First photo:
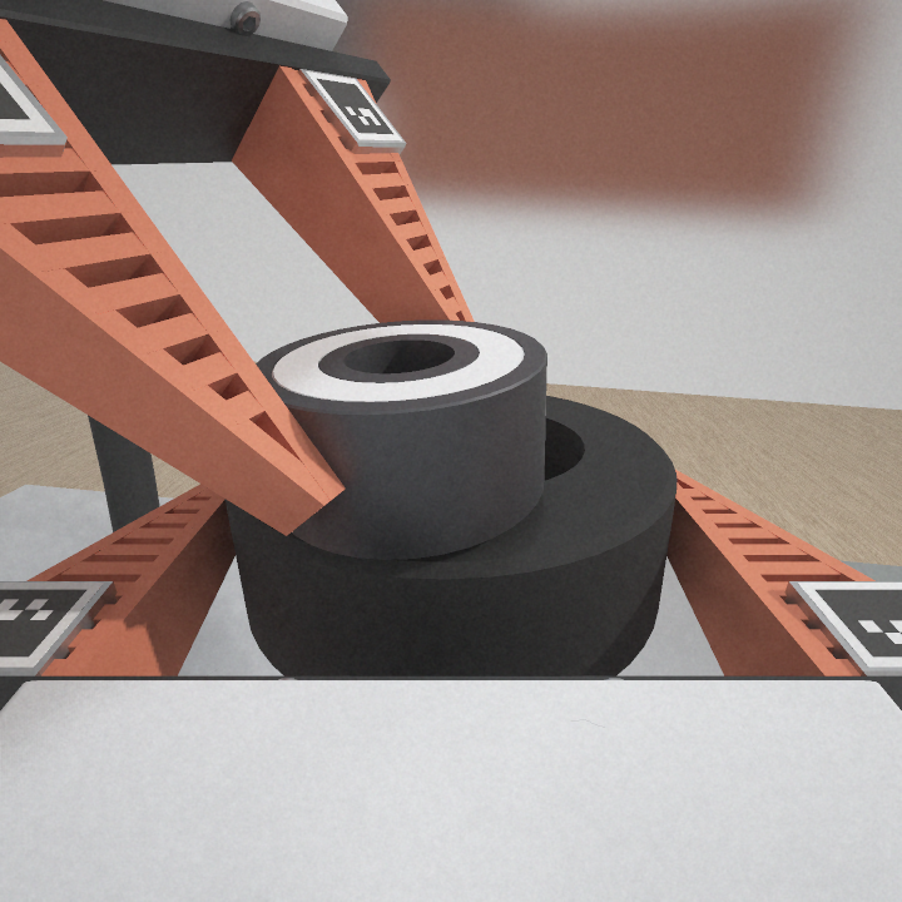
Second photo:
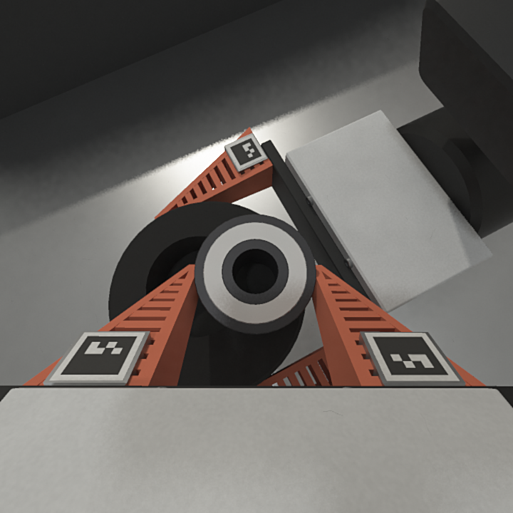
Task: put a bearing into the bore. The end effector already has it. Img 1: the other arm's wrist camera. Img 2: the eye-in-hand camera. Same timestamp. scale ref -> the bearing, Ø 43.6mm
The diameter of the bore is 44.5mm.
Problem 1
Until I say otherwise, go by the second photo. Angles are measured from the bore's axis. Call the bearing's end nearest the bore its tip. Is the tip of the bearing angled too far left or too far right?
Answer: Too far left
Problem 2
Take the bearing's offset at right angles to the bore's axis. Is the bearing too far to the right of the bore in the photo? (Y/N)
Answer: Y
